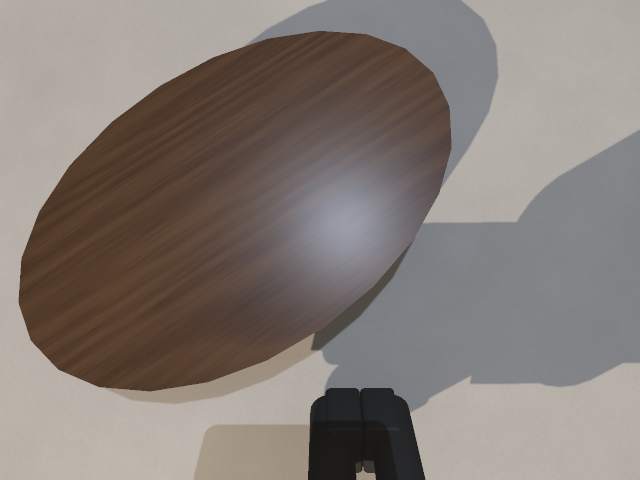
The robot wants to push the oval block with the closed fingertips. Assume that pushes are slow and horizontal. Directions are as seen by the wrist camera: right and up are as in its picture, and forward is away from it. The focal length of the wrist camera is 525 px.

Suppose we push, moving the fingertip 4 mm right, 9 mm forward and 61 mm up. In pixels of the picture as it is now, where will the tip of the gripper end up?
[369, 210]

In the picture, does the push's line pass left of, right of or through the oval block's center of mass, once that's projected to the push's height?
Right of it

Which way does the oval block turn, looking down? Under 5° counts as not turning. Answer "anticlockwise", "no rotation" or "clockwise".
anticlockwise
